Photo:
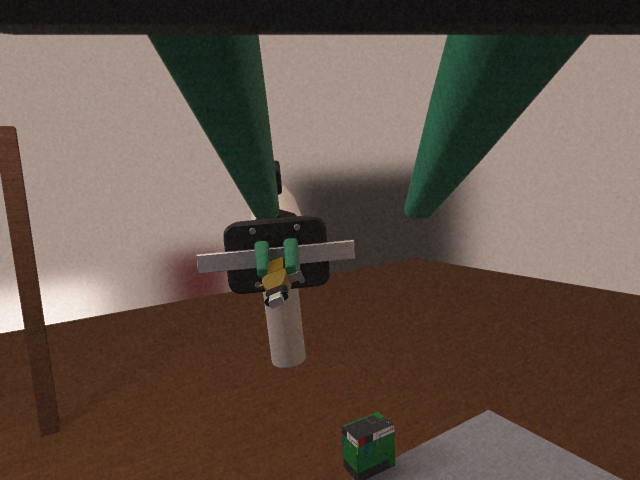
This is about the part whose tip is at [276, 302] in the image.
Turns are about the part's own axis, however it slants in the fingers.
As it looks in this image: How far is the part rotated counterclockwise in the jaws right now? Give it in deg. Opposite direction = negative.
+17
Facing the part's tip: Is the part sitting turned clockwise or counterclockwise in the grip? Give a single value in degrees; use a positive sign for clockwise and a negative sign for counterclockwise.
-17
